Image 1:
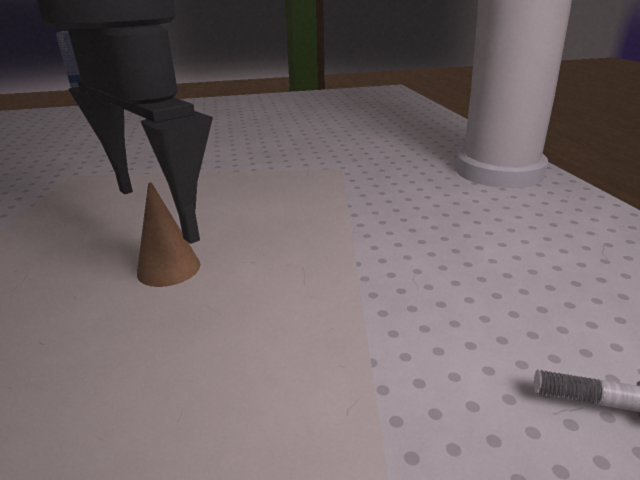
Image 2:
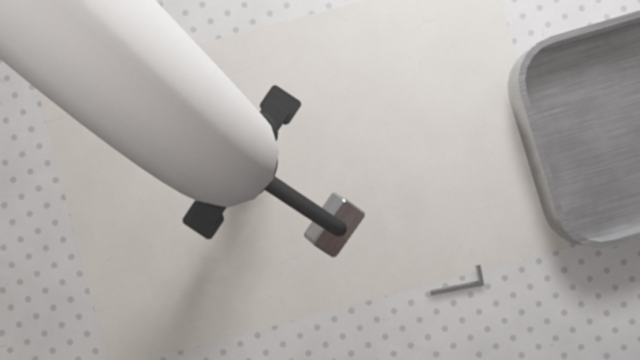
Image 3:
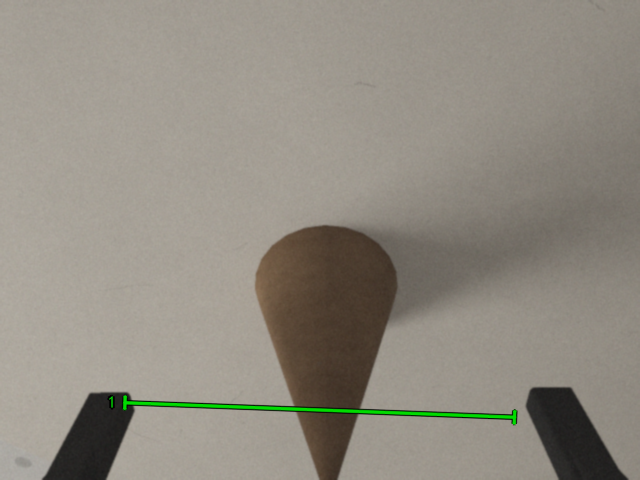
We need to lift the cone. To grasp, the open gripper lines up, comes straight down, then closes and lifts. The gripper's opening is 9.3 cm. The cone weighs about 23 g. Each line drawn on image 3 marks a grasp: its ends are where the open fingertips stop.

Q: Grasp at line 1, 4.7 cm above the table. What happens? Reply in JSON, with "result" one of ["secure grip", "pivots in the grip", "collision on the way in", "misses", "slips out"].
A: {"result": "secure grip"}
